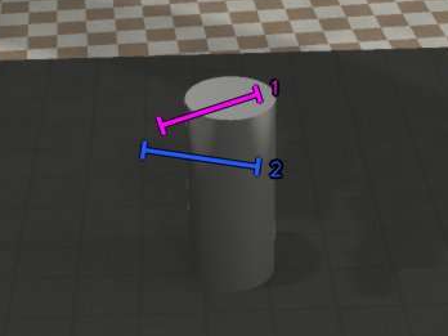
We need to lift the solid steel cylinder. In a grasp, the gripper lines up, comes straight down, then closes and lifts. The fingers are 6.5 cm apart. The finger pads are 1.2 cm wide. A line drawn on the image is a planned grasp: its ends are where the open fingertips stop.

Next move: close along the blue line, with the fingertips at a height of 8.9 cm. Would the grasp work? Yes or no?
No
